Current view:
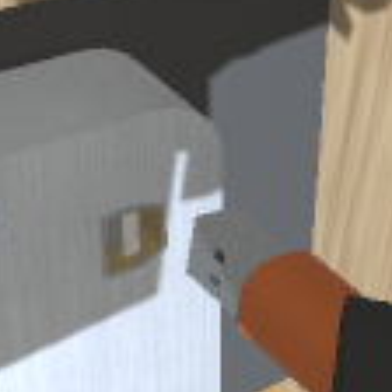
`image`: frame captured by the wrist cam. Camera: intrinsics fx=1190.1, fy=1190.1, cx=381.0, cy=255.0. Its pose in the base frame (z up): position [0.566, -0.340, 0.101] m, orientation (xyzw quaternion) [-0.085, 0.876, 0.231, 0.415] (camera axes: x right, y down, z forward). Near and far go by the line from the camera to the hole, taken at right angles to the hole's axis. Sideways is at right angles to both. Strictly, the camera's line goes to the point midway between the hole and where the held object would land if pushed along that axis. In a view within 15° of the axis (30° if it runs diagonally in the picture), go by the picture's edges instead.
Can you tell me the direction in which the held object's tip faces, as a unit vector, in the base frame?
[0.97, -0.23, 0.04]
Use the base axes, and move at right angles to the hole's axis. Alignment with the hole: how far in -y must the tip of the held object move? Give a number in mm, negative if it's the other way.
-3
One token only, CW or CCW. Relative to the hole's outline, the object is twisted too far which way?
CW
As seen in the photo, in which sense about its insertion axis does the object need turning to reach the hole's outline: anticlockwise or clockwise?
anticlockwise
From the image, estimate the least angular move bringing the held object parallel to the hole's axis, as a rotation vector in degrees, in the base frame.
[0, 2, 1]
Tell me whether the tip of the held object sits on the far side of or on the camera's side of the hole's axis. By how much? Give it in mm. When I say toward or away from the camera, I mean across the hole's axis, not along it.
0 mm
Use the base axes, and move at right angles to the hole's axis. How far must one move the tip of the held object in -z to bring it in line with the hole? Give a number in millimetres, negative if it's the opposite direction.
-6
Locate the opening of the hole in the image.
(134, 237)
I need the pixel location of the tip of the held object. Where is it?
(214, 236)
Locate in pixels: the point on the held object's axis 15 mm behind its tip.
(290, 304)
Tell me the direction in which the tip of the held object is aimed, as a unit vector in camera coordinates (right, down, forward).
[-0.66, -0.52, 0.54]
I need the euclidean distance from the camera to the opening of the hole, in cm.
15.1 cm
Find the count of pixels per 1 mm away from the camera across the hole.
5.7
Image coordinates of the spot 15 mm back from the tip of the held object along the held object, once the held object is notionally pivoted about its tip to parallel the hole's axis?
(287, 303)
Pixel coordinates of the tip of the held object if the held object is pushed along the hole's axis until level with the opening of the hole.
(174, 200)
